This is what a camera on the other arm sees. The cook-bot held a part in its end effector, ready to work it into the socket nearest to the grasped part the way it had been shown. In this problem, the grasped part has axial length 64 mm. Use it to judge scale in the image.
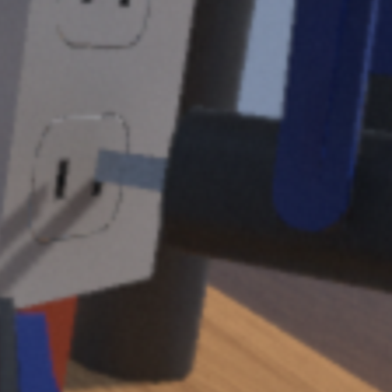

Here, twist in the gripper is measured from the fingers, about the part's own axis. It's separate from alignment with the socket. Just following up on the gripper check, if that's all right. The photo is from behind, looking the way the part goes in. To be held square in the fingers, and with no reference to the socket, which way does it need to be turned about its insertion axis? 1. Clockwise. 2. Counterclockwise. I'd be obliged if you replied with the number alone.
2

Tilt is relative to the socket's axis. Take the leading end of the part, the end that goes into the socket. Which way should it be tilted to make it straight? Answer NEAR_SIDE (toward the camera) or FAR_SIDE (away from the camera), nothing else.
FAR_SIDE

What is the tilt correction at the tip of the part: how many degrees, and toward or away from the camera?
10° away from the camera

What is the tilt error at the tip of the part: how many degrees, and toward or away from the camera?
10° toward the camera

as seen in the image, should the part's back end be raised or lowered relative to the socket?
it should be lowered.

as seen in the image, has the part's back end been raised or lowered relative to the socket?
it's been raised.

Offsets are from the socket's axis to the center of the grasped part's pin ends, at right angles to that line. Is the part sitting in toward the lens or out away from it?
out

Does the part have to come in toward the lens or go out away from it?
in

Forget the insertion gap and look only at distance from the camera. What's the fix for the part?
Move it toward the camera.

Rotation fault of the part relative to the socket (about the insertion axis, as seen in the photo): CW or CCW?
CW

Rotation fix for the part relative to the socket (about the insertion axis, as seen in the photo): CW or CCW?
CCW

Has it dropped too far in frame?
No

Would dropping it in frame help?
Yes

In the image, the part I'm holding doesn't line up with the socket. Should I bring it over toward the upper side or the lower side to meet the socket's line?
lower
